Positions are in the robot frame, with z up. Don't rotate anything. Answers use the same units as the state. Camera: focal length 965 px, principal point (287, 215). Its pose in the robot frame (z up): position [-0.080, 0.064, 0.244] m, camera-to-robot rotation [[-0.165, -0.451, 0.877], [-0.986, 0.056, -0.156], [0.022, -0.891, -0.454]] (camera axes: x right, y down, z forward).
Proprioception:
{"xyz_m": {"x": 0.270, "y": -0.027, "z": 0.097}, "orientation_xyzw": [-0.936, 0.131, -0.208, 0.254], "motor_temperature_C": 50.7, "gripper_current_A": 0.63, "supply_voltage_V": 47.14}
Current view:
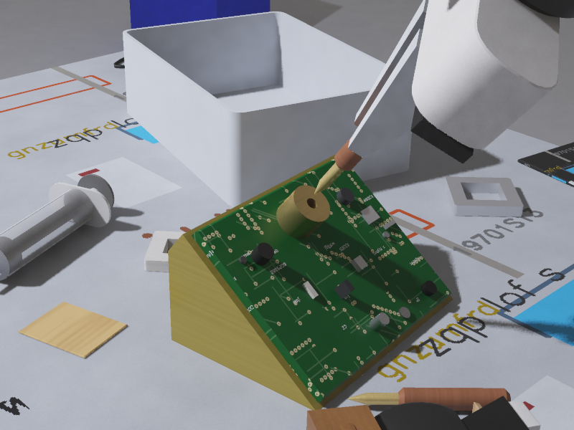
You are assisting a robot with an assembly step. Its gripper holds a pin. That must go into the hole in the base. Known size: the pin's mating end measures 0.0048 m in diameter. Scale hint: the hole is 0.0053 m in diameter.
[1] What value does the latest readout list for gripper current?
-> 0.63 A
